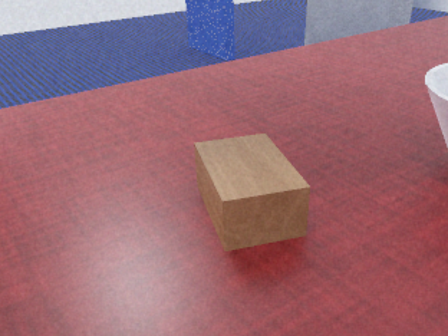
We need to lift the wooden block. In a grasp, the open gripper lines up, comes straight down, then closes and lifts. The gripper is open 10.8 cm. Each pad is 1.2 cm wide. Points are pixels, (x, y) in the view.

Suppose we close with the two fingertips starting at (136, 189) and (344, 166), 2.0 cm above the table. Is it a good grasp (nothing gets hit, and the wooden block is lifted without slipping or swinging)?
Yes
